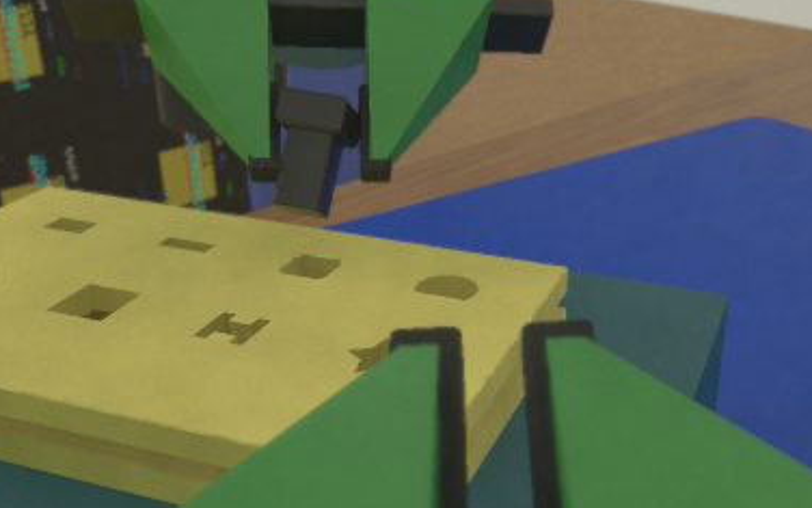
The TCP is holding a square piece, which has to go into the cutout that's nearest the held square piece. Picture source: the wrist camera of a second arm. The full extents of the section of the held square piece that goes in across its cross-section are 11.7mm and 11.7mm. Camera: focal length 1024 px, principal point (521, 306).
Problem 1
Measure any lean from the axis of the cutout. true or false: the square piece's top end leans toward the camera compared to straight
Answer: false

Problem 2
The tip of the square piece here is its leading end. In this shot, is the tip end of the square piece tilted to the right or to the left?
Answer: It's tilted to the left.

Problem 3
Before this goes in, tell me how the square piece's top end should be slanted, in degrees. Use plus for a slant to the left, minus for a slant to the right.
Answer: +16°

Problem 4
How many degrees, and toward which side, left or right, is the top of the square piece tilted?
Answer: 16 degrees, right

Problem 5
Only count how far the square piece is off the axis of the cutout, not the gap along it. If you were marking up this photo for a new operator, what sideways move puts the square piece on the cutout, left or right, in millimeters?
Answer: Right, 2 mm
